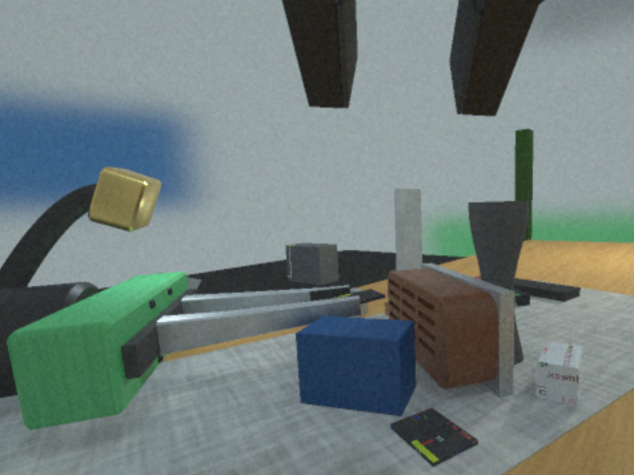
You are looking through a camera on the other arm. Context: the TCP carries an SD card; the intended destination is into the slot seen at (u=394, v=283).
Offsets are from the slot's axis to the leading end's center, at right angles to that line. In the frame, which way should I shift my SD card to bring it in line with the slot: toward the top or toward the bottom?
top

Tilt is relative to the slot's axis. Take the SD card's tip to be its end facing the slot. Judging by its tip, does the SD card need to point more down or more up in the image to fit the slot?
down

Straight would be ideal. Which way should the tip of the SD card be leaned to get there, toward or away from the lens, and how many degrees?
Toward the lens, 10°

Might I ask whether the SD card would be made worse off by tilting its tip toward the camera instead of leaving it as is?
No

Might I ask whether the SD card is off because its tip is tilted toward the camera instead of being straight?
No
